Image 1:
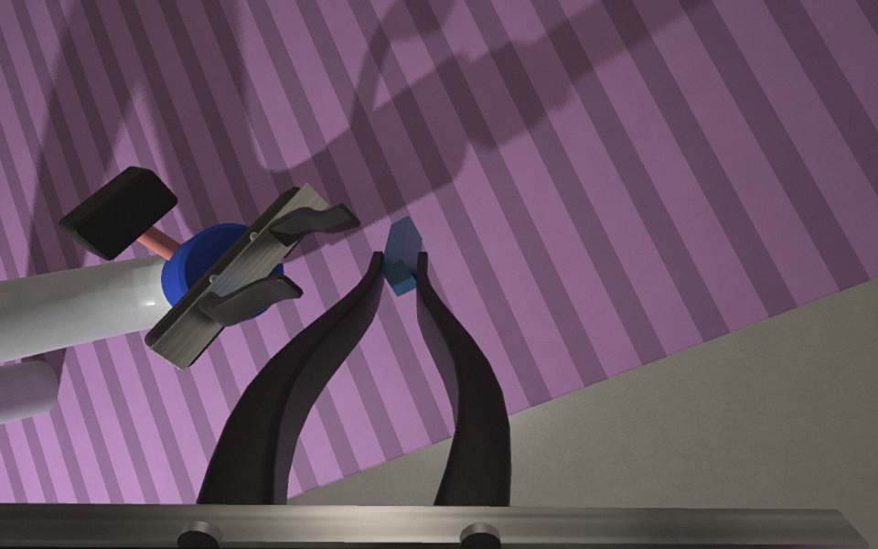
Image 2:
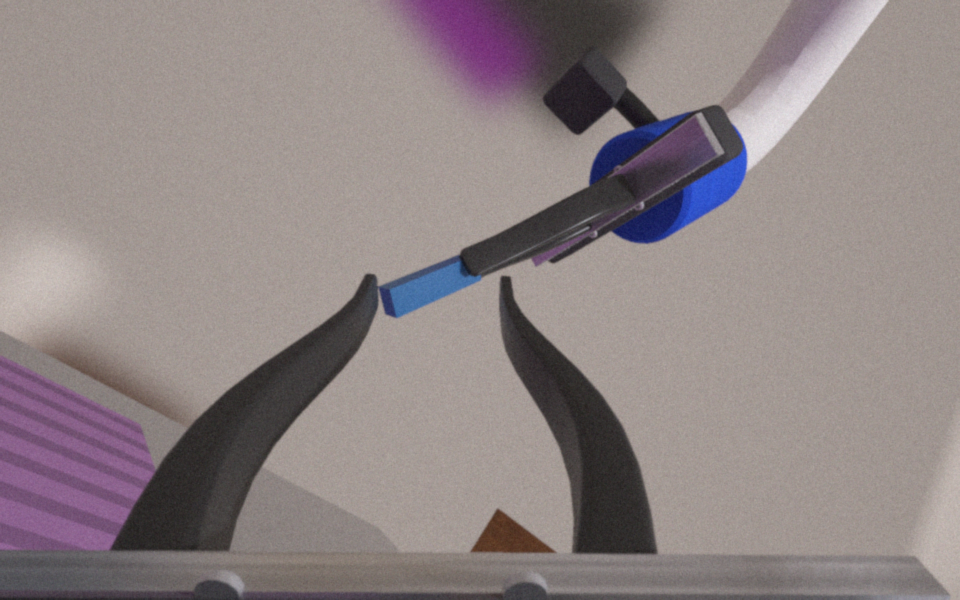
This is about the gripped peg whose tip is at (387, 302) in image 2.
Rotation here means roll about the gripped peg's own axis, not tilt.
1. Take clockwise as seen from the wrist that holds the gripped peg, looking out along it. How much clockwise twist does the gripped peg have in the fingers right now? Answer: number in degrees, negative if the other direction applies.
-29

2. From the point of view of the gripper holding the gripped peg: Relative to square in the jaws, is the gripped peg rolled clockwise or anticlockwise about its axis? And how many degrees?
Anticlockwise, 29°
